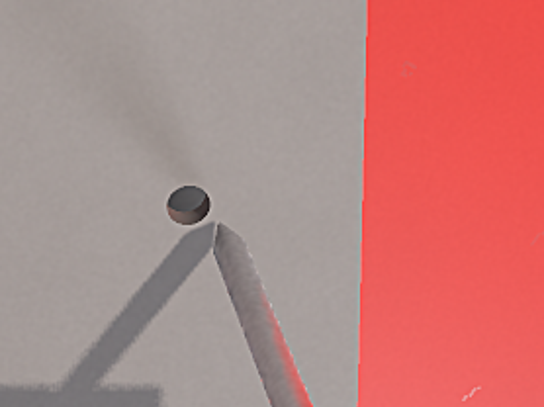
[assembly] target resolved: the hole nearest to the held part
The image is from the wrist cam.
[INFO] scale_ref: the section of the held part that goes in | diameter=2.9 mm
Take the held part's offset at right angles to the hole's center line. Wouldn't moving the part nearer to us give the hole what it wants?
Yes
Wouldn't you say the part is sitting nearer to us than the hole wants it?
No
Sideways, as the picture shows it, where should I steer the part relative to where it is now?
Further left
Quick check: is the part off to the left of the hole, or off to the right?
It's off to the right.
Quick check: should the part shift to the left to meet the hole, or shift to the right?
It should shift to the left.
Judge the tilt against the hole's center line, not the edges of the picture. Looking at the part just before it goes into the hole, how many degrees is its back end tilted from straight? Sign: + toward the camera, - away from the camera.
-4°
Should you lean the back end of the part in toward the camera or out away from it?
toward
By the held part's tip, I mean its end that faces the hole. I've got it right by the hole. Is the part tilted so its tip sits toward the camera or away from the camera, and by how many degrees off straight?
Tip toward the camera, 4°
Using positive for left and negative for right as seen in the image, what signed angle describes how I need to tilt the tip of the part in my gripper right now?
-2°
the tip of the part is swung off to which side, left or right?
left
